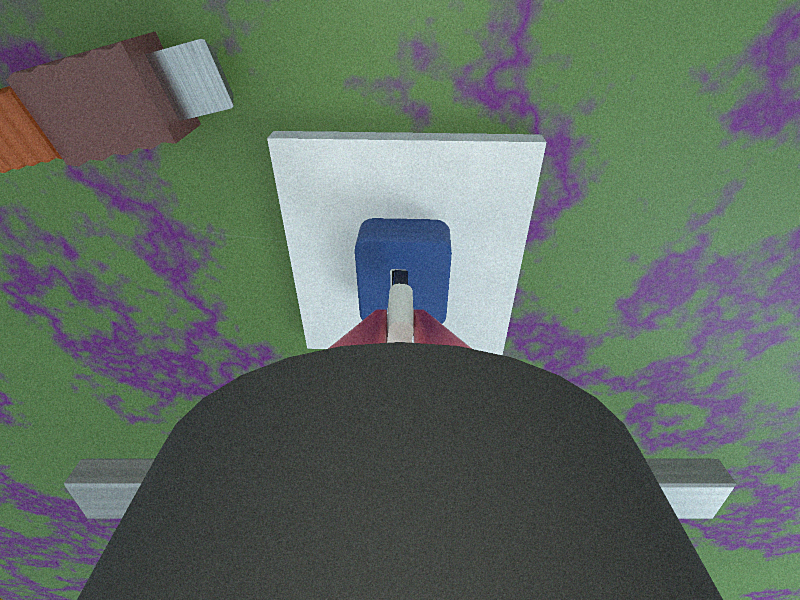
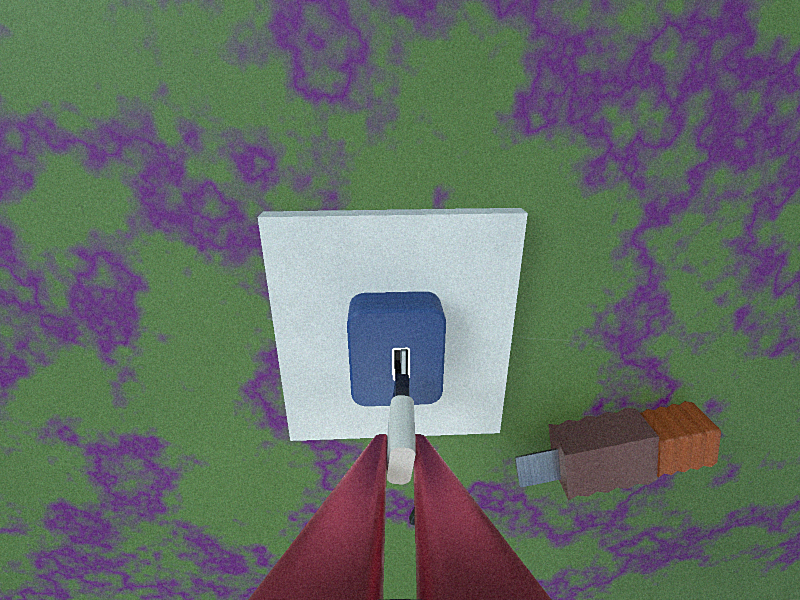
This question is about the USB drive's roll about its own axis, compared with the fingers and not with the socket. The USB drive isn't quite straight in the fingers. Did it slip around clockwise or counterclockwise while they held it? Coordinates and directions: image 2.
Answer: It slipped around clockwise, 6 degrees.
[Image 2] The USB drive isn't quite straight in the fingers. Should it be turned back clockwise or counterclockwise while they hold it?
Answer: It should be turned back counterclockwise, 6 degrees.
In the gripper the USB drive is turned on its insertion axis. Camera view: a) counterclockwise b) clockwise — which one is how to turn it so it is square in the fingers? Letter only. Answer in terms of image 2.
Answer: a
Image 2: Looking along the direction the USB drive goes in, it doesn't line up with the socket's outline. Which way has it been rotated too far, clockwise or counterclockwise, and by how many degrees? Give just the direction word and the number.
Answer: clockwise 6
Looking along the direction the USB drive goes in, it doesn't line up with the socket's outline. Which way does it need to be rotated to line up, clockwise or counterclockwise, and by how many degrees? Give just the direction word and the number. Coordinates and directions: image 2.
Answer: counterclockwise 6
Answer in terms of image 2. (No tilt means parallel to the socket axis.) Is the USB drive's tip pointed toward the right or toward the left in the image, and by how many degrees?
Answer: Toward the right, 3°
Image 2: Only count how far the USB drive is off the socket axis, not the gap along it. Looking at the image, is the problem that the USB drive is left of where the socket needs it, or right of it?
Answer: It's left of it.
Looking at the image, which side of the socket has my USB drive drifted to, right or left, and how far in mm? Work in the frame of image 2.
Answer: Left, 0.9 mm
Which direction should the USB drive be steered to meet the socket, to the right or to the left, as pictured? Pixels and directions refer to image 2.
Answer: It should be steered to the right.
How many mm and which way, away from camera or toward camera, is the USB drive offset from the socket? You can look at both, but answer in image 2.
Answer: 4.7 mm away from the camera.
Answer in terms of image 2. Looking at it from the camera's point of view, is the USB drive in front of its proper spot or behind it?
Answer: behind
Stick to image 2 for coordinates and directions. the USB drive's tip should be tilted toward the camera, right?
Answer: no
